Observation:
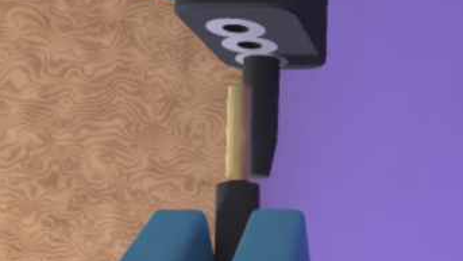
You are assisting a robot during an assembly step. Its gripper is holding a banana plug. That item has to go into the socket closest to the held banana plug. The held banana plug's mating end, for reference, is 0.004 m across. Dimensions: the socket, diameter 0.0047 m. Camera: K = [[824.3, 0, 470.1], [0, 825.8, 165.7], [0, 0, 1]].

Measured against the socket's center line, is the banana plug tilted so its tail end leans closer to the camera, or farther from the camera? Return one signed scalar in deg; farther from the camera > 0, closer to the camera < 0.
-5.8

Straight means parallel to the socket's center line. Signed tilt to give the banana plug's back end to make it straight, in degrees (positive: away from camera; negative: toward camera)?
+5.8°

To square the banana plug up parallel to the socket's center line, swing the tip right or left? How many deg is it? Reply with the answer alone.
1.3 deg right
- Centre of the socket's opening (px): [235, 28]
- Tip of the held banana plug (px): [240, 85]
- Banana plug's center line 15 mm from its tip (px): [238, 168]
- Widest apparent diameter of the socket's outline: 28 px
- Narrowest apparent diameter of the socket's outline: 9 px
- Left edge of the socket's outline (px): [222, 27]
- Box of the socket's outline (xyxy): [222, 23, 249, 32]
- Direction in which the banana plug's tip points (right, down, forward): [-0.06, -0.96, 0.26]
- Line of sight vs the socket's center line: 71.1 deg
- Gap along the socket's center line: 9.8 mm
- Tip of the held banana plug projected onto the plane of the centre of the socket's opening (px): [242, 31]
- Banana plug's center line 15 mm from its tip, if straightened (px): [236, 170]
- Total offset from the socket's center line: 1.8 mm
